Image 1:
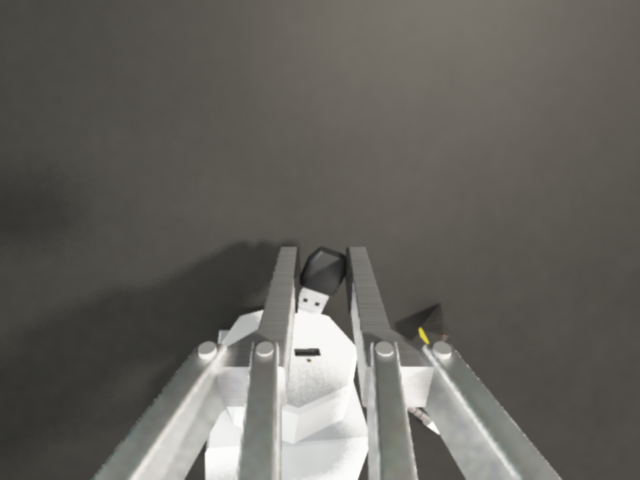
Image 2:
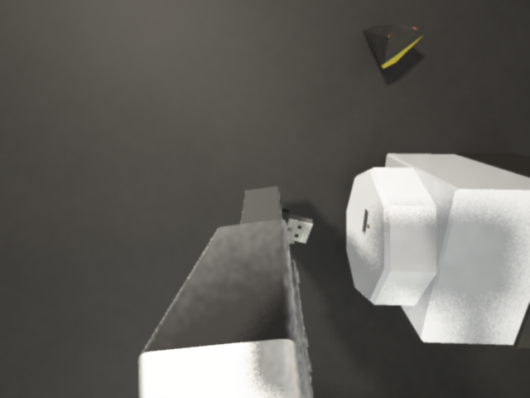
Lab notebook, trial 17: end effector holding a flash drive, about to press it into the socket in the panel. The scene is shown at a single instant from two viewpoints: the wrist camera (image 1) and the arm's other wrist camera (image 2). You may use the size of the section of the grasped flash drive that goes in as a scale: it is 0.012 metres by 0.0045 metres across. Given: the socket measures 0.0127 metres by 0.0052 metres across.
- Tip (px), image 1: [306, 309]
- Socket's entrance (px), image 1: [307, 352]
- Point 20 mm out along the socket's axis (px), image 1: [313, 319]
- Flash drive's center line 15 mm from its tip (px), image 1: [319, 281]
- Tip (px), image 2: [309, 231]
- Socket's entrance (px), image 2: [365, 221]
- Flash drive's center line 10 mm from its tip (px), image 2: [289, 226]
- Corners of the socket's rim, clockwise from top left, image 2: [365, 208], [368, 212], [365, 235], [362, 231]
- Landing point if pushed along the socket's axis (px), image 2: [365, 232]
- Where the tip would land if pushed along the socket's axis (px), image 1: [298, 356]

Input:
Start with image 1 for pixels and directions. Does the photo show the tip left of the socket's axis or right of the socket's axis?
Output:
Left

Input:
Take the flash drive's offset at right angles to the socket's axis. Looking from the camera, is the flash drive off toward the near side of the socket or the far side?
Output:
Near side

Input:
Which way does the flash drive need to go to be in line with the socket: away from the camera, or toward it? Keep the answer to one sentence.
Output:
It needs to go away from the camera.

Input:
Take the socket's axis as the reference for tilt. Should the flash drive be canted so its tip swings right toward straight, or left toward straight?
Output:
Right

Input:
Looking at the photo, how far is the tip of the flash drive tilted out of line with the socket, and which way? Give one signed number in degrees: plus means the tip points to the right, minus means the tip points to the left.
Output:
-13°

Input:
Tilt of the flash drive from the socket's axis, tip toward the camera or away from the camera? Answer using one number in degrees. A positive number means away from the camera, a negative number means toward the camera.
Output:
-4

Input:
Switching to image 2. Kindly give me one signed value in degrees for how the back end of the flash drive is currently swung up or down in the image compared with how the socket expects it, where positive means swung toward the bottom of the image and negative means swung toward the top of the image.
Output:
-13°

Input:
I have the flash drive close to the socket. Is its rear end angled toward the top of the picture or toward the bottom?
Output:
Top

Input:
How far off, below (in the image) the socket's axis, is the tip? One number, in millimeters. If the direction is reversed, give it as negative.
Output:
5

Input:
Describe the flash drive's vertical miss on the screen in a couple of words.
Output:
Too far down
